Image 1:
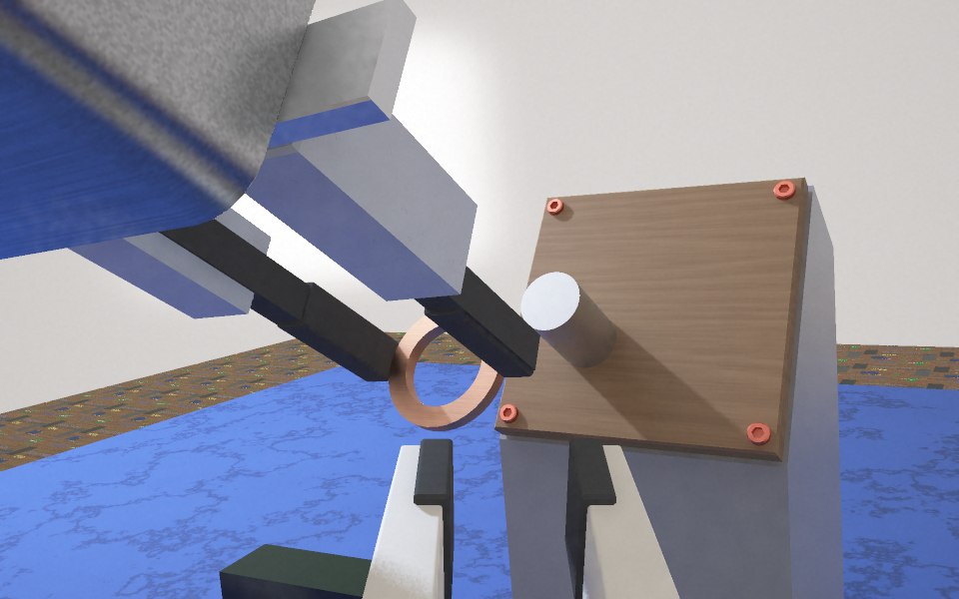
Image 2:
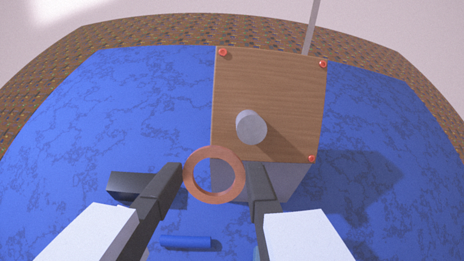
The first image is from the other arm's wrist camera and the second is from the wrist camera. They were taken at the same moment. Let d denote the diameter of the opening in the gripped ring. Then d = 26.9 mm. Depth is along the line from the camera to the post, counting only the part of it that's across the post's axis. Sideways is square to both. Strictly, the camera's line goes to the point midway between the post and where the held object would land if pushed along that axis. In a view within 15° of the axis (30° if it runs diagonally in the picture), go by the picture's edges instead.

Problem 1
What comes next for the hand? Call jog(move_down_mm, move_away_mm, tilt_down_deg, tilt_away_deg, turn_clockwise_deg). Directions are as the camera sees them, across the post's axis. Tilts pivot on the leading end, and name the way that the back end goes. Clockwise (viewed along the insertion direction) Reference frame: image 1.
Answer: jog(-35.8, -3.3, 0, 0, 0)
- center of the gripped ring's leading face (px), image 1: (450, 369)
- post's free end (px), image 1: (549, 300)
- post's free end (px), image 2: (251, 130)
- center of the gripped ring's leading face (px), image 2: (214, 174)
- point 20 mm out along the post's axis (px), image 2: (255, 137)
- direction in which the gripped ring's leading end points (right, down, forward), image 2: [0.01, -0.21, 0.98]
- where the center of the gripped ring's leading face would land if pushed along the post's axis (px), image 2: (215, 167)
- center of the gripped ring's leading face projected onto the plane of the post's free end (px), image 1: (468, 382)
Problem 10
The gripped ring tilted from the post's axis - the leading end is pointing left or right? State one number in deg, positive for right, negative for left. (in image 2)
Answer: 0
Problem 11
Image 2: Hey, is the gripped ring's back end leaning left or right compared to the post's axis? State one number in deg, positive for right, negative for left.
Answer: 0
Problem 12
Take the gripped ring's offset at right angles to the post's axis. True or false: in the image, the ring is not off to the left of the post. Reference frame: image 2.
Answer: False
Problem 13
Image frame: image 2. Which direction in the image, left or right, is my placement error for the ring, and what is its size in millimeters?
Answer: Left, 24.7 mm
